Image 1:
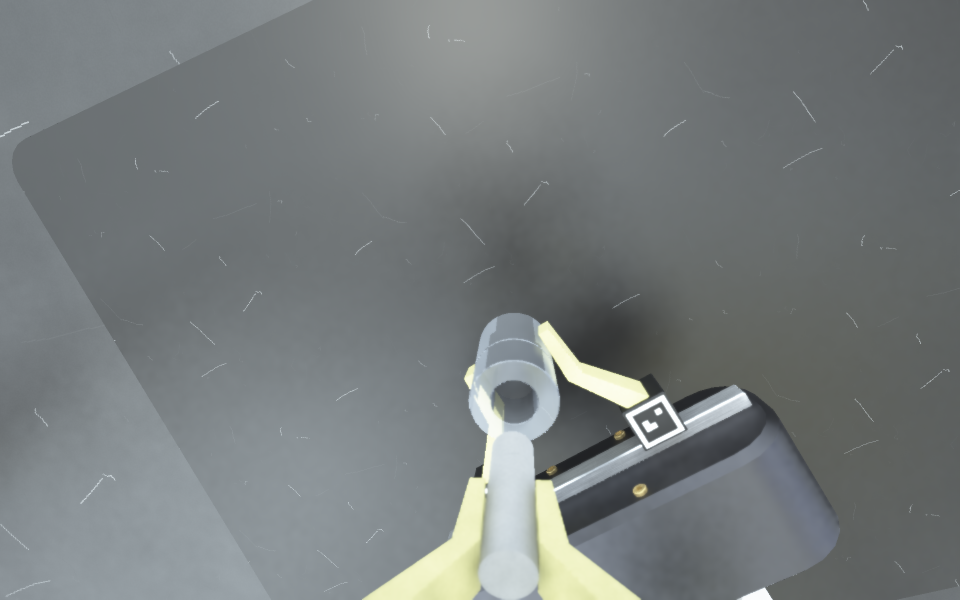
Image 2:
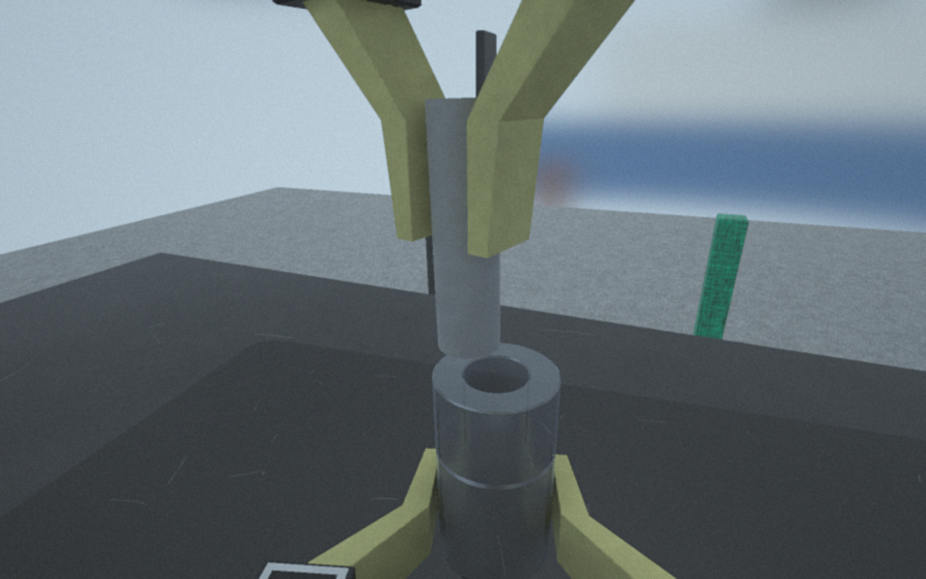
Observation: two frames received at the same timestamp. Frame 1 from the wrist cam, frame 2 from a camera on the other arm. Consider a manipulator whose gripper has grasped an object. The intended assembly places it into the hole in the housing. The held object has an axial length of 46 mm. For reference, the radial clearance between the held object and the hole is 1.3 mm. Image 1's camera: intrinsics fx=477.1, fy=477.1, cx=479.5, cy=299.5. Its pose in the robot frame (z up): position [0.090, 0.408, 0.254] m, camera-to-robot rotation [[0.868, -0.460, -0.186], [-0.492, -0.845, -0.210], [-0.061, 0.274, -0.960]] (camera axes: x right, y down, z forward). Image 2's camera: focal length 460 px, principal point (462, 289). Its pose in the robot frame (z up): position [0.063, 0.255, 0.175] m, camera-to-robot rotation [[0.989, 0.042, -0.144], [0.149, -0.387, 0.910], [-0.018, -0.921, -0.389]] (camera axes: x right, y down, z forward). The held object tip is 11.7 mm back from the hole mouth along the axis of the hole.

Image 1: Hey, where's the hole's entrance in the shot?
(514, 403)
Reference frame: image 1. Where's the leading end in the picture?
(512, 449)
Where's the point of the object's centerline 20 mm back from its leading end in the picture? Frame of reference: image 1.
(511, 493)
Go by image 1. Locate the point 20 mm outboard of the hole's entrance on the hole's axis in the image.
(514, 436)
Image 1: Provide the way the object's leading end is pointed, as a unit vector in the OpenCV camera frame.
[0.08, -0.26, 0.96]
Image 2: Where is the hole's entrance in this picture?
(496, 372)
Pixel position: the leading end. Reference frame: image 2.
(469, 343)
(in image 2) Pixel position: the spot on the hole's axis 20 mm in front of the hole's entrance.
(496, 291)
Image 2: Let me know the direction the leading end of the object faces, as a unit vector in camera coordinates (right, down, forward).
[0.03, 0.93, 0.37]
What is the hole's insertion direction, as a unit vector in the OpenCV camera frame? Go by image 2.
[0.02, 0.93, 0.38]
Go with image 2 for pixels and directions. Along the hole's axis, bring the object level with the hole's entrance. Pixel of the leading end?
(469, 391)
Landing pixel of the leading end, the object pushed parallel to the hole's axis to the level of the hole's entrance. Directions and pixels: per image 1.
(512, 429)
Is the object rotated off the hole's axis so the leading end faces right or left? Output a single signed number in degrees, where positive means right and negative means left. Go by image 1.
1
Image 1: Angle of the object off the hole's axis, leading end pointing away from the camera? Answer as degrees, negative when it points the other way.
0
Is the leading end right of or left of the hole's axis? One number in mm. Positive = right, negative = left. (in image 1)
0
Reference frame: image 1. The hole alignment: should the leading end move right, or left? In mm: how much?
0 mm
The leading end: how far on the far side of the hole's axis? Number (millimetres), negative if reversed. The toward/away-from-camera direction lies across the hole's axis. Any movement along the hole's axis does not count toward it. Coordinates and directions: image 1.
9
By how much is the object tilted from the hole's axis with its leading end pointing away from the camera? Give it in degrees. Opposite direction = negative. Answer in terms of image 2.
-1
